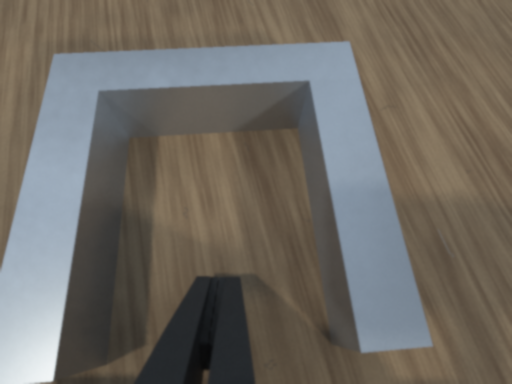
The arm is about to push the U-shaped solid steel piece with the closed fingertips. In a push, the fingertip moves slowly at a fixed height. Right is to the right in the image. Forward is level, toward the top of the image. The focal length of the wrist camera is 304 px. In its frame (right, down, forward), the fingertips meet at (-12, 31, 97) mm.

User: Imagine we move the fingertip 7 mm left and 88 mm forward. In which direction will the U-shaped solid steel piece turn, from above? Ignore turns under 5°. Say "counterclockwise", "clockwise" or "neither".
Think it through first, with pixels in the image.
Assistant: The push goes from (219, 288) to (213, 75).
In the image, it goes mostly up.
The center of mass is at (211, 162). Projected to the push's height, it's at (214, 173).
The push's line passes through the center of mass.
Pushing up, through the center of mass, slides it with almost no turn.
Answer: neither

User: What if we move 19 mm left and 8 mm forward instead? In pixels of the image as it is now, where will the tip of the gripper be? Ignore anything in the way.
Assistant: (161, 263)

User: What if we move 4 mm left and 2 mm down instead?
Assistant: (206, 289)

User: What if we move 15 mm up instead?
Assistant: (214, 283)
